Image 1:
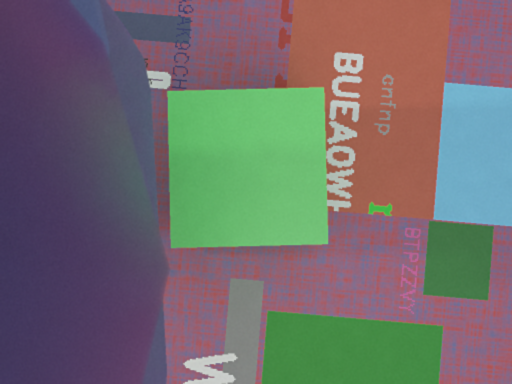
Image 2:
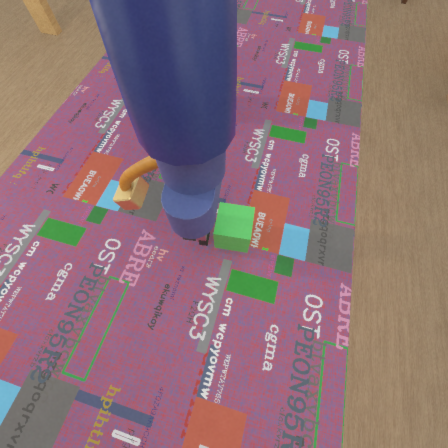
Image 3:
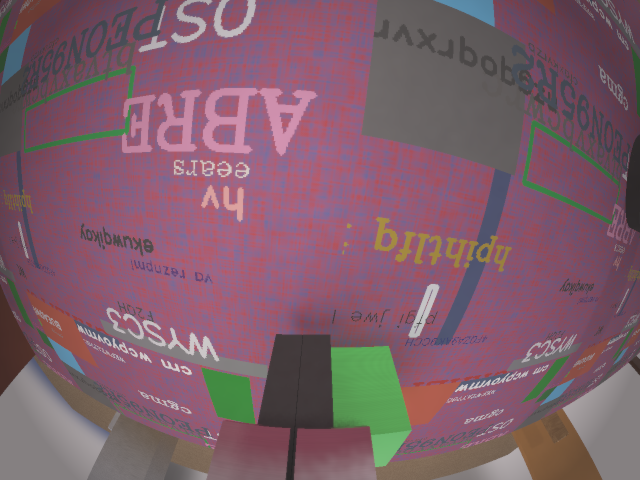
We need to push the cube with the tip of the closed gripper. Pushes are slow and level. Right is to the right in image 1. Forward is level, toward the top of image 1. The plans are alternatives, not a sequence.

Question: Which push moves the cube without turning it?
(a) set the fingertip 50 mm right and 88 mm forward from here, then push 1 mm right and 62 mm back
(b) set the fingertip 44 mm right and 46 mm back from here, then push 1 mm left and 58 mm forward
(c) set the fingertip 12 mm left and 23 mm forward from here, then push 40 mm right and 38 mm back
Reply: (b)
